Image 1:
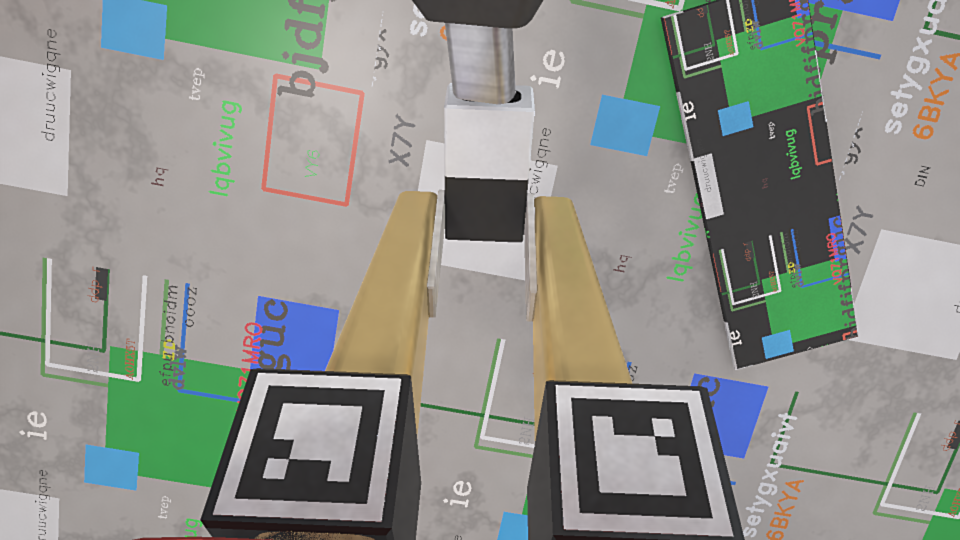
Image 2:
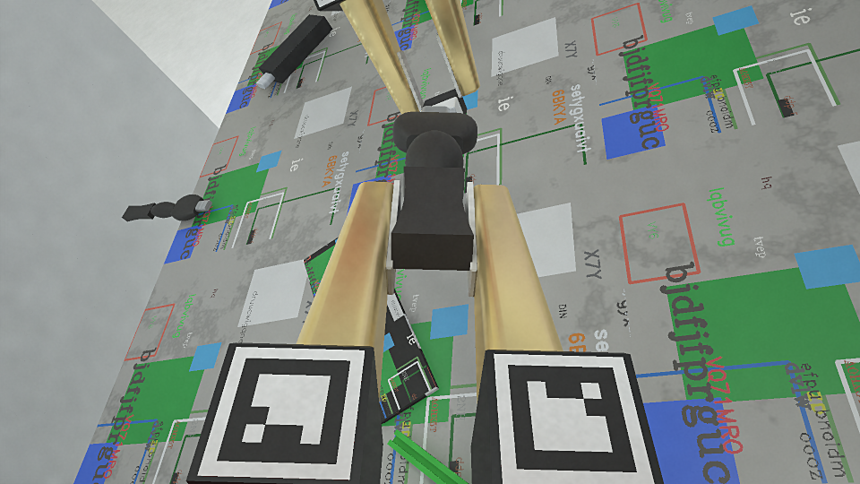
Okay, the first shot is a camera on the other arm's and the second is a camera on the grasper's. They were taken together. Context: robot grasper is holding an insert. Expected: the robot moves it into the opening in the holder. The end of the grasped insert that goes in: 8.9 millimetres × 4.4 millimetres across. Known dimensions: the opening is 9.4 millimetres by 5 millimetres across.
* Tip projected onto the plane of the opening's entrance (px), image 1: (483, 109)

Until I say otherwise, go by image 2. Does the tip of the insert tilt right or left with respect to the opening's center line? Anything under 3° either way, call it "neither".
Left

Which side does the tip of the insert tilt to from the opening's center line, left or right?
Left
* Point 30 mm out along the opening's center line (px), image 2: (430, 160)
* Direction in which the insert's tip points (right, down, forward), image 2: [0.01, -0.42, 0.91]
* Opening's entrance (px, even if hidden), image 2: (440, 126)
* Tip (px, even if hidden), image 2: (435, 112)

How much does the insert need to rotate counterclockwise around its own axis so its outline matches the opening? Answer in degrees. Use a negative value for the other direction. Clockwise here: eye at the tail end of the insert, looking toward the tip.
24

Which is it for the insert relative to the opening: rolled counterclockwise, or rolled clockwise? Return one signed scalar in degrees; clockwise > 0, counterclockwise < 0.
24
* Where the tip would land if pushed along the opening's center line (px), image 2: (436, 110)

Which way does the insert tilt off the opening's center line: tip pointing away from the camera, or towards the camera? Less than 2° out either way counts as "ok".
Away

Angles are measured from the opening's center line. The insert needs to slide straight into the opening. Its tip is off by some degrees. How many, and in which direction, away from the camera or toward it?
5 degrees, away from the camera.

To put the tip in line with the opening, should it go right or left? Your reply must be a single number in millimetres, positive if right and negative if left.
2.6

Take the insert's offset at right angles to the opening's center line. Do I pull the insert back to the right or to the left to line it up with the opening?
right

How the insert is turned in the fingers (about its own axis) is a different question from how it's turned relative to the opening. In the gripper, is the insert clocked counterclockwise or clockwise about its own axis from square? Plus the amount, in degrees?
0°
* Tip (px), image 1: (484, 95)

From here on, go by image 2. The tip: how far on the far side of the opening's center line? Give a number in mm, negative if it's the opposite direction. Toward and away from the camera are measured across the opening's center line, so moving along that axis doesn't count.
-4.4
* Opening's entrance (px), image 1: (489, 95)
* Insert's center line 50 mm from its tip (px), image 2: (434, 159)

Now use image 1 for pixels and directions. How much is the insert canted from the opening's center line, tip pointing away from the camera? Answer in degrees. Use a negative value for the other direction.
2

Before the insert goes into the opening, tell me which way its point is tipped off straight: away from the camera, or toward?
Away
